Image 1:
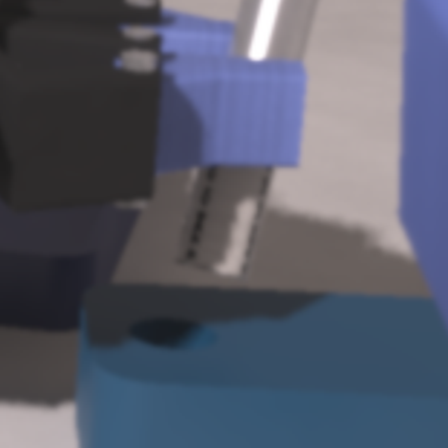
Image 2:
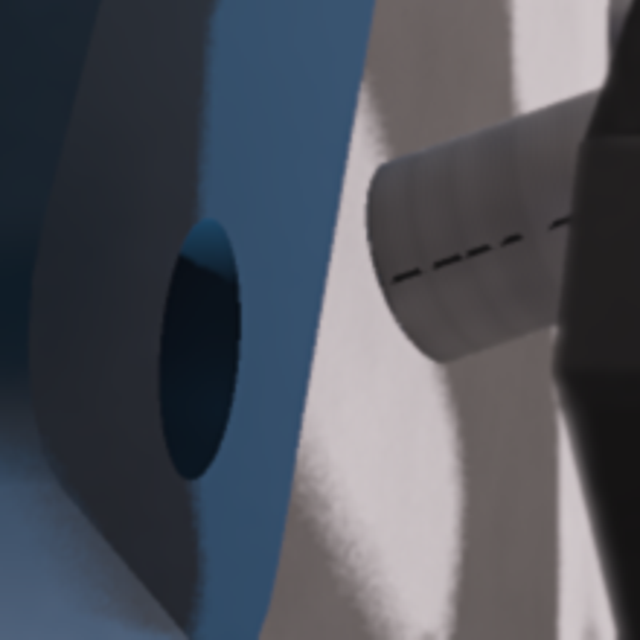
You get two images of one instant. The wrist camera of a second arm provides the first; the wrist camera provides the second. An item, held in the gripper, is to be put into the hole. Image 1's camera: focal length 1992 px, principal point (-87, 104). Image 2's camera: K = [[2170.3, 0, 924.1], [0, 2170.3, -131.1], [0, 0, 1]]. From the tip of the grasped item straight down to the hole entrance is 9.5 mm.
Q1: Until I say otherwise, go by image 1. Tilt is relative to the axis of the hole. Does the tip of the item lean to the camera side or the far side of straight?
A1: It leans to the camera side, by 18°.
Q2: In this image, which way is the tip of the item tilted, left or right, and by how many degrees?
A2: Left, 10 degrees
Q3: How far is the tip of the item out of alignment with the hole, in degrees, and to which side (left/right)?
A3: 10 degrees, left
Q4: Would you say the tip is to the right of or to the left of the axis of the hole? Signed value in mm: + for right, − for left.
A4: +4
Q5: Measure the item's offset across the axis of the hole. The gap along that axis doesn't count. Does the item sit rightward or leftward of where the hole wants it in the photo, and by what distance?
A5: Rightward, 4 mm
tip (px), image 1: (210, 271)
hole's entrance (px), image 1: (173, 333)
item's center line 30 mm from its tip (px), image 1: (263, 64)
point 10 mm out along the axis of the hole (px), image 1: (178, 266)
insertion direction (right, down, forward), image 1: [-0.04, 0.97, 0.24]
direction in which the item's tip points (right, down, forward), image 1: [-0.26, 0.97, -0.04]
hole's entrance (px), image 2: (202, 347)
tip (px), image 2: (410, 264)
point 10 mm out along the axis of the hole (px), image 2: (408, 347)
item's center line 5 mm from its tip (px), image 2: (502, 232)
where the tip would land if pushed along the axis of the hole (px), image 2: (219, 264)
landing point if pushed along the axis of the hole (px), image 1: (204, 335)
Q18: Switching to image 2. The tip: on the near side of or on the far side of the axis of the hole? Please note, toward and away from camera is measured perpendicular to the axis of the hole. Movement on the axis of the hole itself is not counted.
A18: far side
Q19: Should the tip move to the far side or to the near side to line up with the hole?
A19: near side
